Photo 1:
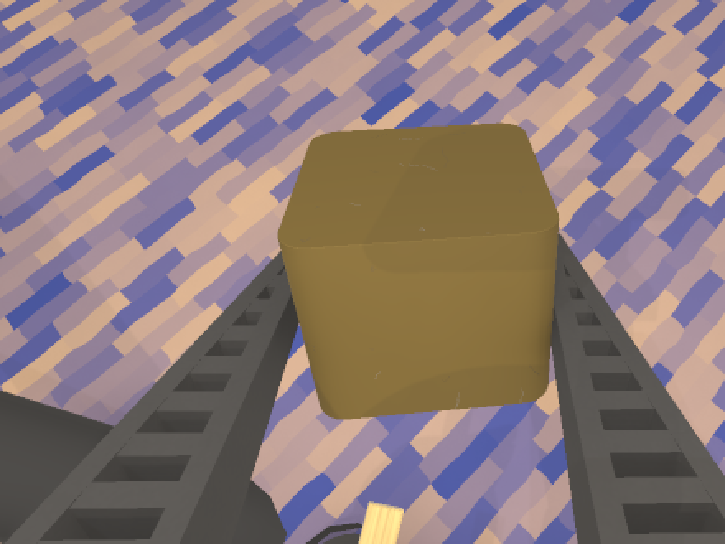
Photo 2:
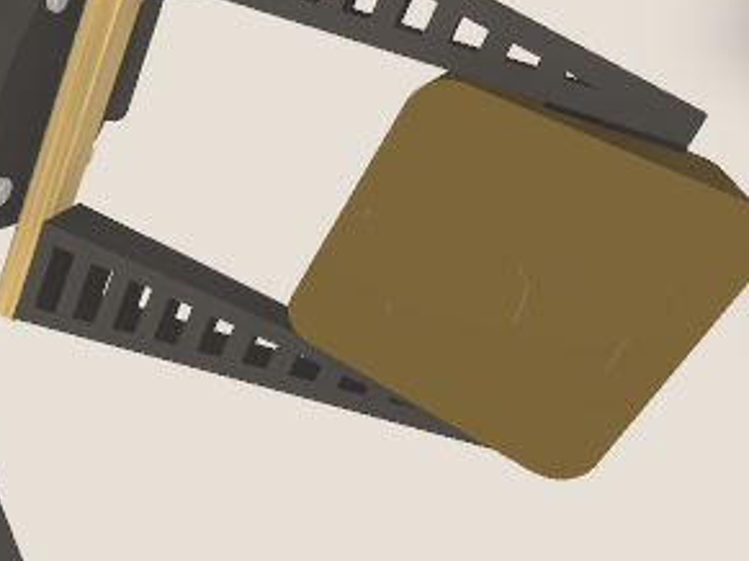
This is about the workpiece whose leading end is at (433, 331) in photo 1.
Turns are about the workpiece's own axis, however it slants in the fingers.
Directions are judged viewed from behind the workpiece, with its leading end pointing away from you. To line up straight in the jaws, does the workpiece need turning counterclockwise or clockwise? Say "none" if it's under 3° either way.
clockwise
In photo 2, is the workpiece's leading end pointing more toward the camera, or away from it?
toward
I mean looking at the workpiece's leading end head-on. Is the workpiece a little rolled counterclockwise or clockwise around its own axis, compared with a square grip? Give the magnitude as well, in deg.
clockwise, 5°
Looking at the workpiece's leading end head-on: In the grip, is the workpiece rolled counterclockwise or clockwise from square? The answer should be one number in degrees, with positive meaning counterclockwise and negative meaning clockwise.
-5
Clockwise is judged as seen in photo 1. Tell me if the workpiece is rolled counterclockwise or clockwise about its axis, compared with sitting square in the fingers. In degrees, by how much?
counterclockwise, 5°
